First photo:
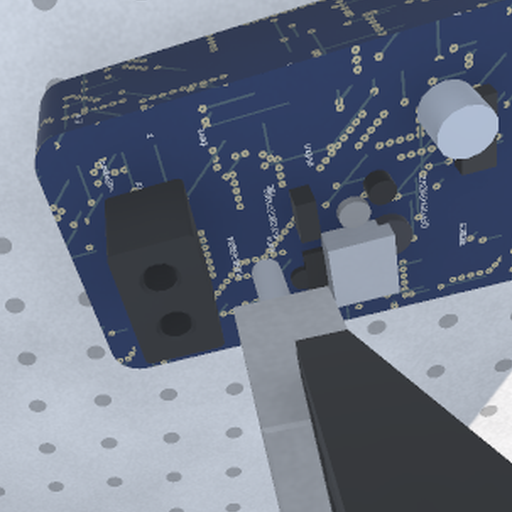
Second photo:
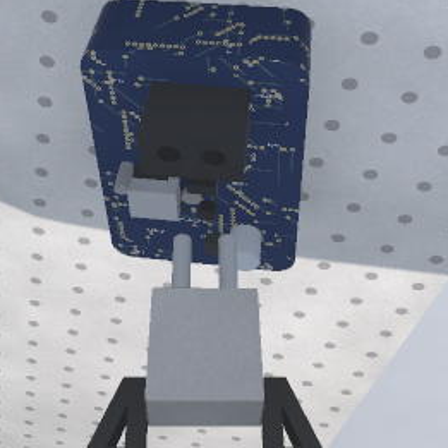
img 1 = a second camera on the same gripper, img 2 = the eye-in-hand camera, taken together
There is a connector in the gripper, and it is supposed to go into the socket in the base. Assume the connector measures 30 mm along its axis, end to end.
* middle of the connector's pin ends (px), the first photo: (272, 300)
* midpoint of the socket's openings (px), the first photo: (168, 303)
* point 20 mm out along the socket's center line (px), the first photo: (185, 423)
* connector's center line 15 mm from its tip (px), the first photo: (298, 382)
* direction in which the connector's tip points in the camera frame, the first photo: [0.01, -0.54, 0.84]
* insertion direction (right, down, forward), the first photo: [-0.03, -0.64, 0.77]
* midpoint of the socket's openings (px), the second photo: (190, 158)
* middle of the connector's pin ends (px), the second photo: (204, 239)
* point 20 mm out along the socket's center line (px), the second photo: (171, 255)
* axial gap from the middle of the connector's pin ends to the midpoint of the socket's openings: 8 mm
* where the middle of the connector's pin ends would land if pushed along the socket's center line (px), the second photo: (210, 203)
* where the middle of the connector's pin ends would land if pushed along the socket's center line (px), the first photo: (259, 259)

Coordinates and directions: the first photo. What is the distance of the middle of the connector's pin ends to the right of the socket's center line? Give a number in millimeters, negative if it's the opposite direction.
12

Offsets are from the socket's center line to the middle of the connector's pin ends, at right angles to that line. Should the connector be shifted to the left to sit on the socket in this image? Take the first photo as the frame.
Yes

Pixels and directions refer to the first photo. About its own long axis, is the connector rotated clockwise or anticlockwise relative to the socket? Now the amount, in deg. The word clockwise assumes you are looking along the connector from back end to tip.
clockwise, 2°

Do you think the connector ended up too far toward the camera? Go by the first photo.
Yes

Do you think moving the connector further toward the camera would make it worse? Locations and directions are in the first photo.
Yes

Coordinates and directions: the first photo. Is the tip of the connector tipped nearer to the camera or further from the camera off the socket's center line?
further

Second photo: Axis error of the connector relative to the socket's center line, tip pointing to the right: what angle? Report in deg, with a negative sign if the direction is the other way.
-7

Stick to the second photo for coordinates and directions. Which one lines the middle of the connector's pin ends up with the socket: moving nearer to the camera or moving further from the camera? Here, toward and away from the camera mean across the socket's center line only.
nearer

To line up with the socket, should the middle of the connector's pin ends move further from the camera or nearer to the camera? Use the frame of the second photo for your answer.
nearer
